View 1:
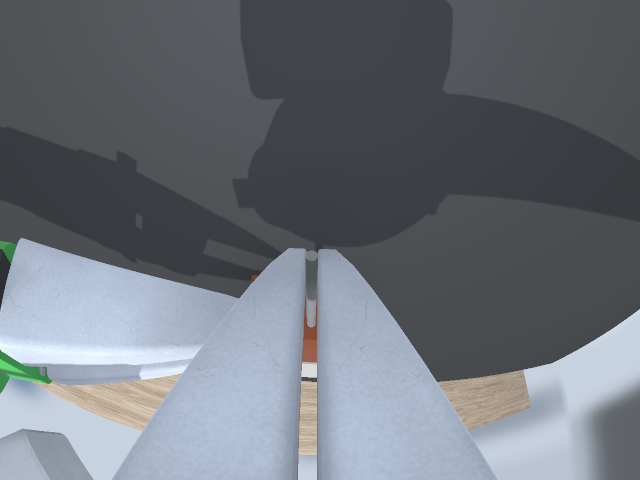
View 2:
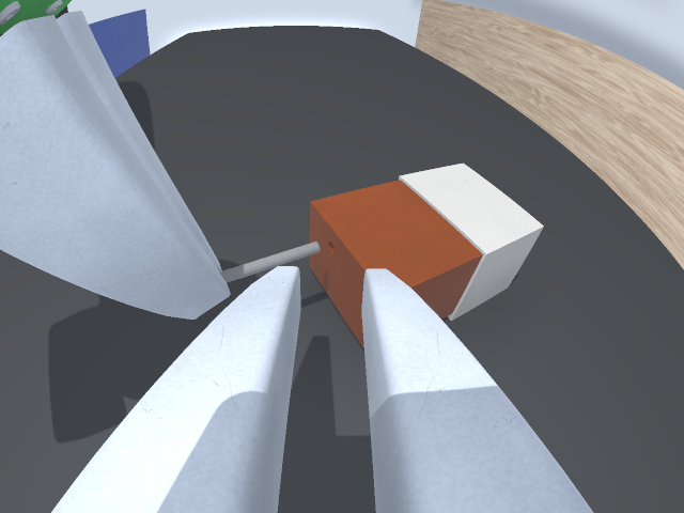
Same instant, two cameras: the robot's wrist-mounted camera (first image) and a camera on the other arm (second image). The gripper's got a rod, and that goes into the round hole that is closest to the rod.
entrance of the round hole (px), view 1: [310, 323]
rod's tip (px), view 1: [311, 323]
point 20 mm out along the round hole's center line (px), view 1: [311, 308]
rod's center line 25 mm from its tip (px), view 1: [311, 302]
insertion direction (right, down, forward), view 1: [-0.03, 0.65, 0.76]
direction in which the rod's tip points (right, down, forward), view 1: [-0.03, 0.65, 0.76]
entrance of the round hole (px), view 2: [331, 247]
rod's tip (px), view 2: [317, 246]
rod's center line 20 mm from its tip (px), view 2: [270, 262]
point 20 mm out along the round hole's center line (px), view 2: [285, 262]
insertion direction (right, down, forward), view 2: [0.87, -0.29, 0.39]
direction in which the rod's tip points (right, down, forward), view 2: [0.87, -0.30, 0.39]
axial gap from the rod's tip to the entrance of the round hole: 6.3 mm
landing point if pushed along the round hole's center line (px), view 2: [331, 242]
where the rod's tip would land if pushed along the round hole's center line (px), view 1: [311, 328]
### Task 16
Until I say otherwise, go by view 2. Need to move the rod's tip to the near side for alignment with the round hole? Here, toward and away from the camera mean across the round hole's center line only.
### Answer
no
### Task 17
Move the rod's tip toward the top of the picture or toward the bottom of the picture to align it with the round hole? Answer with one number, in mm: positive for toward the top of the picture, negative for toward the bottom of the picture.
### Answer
-1.9
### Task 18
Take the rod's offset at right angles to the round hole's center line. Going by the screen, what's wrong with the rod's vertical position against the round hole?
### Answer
It's high
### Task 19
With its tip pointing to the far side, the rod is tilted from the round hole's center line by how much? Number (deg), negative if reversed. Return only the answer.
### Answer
0
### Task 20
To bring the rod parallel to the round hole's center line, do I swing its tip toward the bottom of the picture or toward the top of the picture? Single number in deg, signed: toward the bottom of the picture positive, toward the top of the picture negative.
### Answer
0
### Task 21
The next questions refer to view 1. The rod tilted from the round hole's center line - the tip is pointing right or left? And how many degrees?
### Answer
0 degrees
